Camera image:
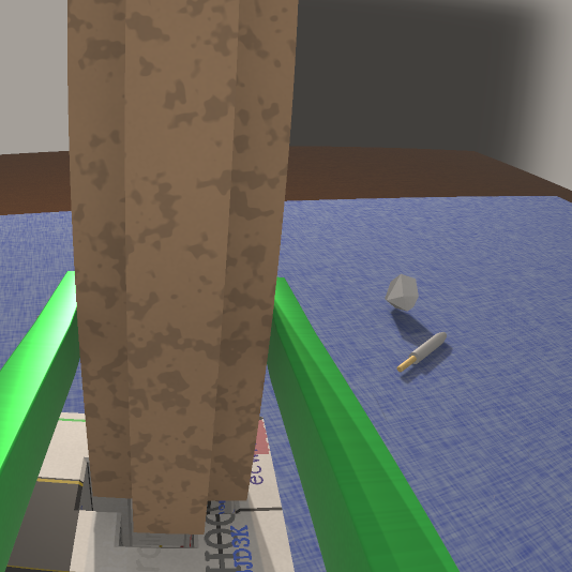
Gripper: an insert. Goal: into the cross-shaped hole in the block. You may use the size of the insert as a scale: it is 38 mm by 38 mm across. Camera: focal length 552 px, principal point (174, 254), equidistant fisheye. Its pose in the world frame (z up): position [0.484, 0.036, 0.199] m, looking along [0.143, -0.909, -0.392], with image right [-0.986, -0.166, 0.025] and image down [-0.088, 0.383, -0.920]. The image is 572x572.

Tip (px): (170, 480)
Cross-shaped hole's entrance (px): (157, 485)
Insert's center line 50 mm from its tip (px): (174, 312)
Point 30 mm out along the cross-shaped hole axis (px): (158, 397)
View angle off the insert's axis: 44 degrees
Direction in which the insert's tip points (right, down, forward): [-0.02, 0.92, 0.39]
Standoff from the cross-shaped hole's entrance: 0.003 m
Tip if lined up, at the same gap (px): (157, 479)
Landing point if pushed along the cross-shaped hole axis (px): (170, 486)
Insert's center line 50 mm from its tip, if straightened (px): (175, 312)
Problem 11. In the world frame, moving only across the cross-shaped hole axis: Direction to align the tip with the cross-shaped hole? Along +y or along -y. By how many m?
0.000 m
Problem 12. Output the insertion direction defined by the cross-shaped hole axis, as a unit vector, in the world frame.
[0.00, 0.00, -1.00]
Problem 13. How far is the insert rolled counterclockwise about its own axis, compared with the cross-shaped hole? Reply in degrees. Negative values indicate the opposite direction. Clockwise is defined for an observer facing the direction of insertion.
-1
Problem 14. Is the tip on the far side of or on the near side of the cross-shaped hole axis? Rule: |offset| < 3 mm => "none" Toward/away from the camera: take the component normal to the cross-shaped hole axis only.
none
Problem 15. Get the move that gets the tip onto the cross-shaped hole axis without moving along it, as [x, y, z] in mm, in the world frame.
[3.2, 0.3, 0.0]
